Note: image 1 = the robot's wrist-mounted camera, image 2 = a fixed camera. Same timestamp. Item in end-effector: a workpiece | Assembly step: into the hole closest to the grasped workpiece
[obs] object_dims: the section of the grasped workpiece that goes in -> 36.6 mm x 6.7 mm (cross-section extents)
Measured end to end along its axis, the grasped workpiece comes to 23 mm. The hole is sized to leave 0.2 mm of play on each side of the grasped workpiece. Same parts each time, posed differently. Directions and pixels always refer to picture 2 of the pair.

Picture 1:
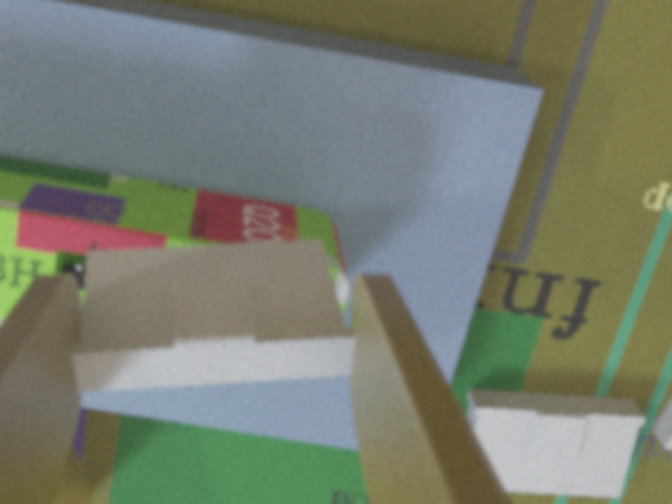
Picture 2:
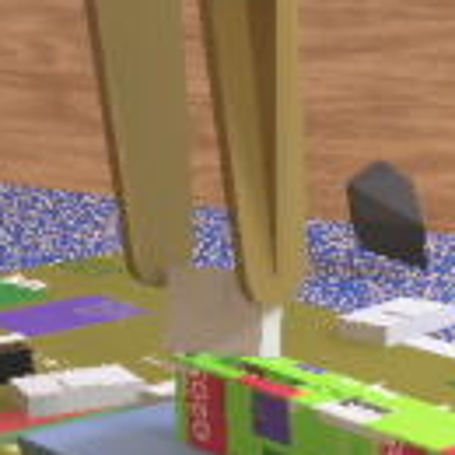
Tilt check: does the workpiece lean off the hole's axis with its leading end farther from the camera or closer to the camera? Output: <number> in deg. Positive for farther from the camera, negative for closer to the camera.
-13
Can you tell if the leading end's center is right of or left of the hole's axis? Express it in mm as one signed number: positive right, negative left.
-10.2
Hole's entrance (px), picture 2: [259, 371]
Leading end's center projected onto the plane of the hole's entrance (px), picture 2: [220, 372]

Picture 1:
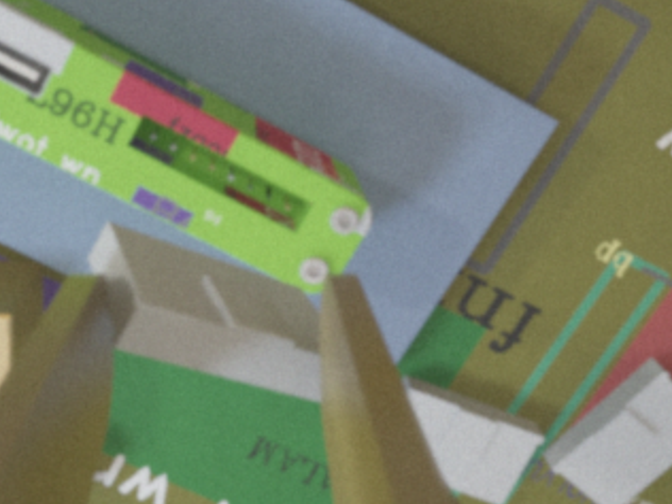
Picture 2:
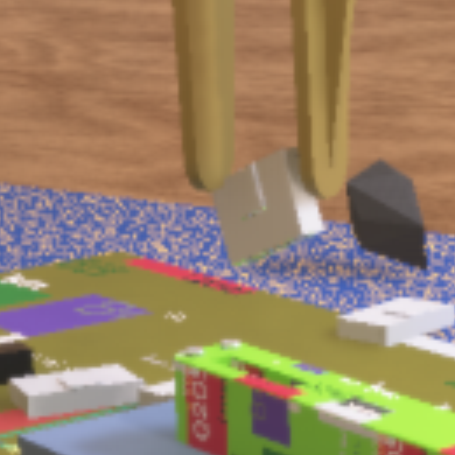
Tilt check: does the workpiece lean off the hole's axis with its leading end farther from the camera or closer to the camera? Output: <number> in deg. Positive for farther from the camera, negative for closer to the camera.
-18
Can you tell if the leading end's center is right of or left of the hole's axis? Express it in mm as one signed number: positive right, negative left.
5.5
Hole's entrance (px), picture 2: [259, 371]
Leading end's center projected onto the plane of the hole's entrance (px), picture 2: [279, 365]

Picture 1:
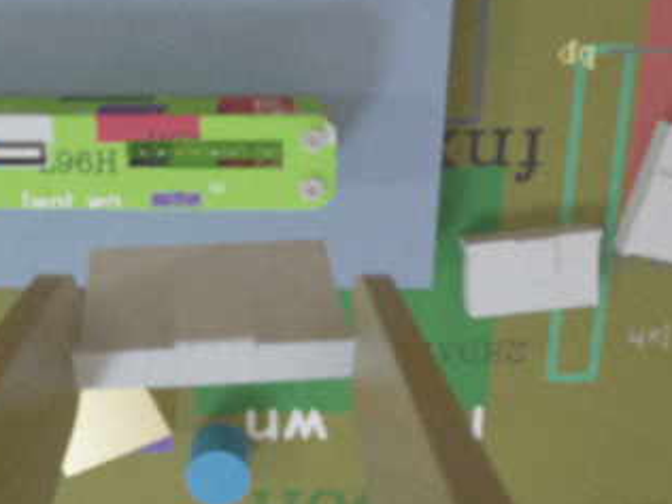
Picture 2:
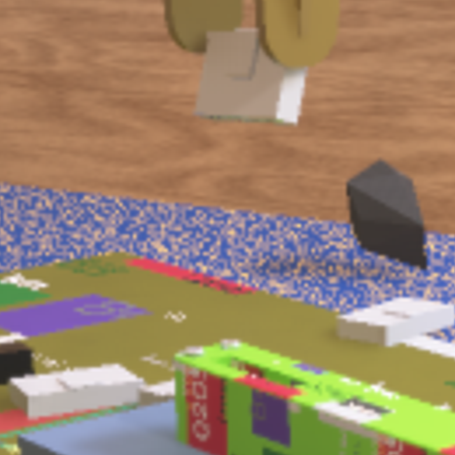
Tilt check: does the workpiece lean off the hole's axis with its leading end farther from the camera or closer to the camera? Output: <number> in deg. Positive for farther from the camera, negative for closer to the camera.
-15
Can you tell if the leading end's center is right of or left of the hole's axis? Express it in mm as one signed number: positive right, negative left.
-1.9
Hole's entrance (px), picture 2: [259, 371]
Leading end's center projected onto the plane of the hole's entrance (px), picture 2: [252, 368]

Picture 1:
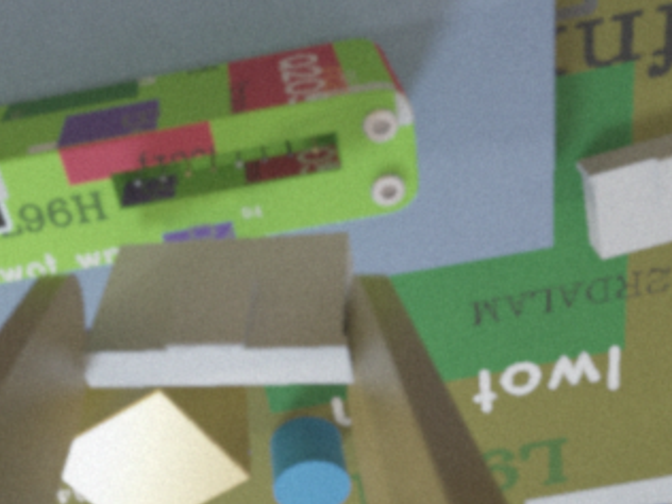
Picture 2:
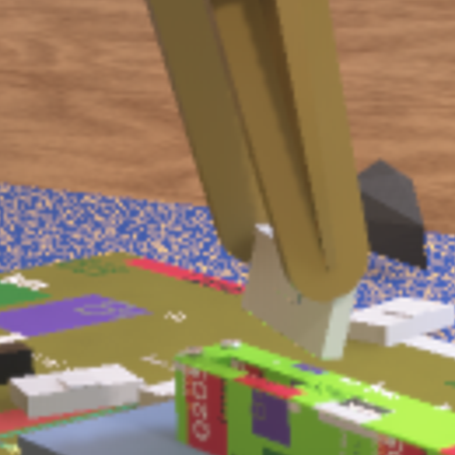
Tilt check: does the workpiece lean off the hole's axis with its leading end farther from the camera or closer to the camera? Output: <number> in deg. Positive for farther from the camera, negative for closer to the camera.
5
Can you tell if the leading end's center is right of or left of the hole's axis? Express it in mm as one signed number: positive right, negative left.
8.4
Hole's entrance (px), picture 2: [259, 371]
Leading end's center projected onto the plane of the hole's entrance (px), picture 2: [290, 365]

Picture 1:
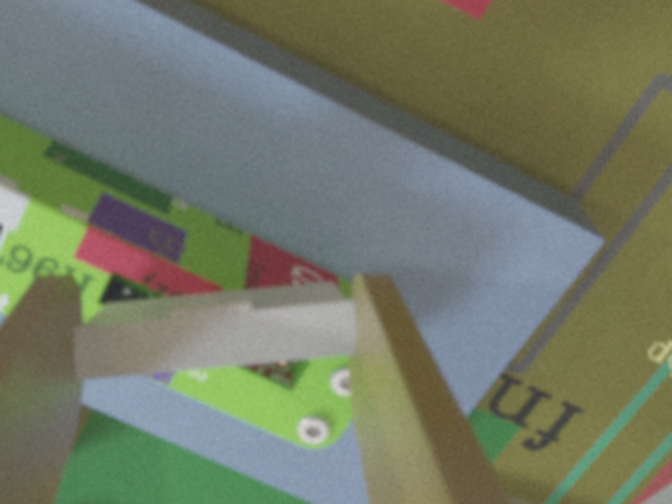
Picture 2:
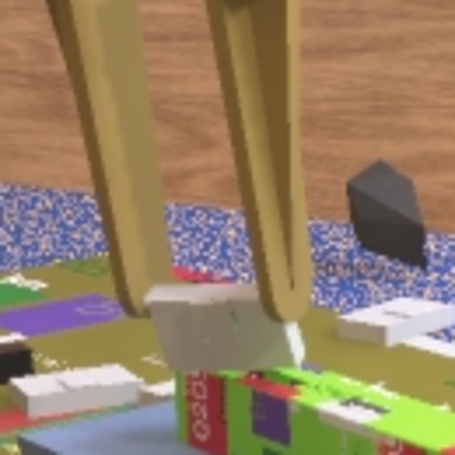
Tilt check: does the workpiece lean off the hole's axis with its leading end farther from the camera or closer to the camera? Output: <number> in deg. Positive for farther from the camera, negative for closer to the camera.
19
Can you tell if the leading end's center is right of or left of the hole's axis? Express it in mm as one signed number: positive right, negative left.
-5.7
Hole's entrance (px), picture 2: [259, 371]
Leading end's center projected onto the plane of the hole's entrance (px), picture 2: [237, 375]
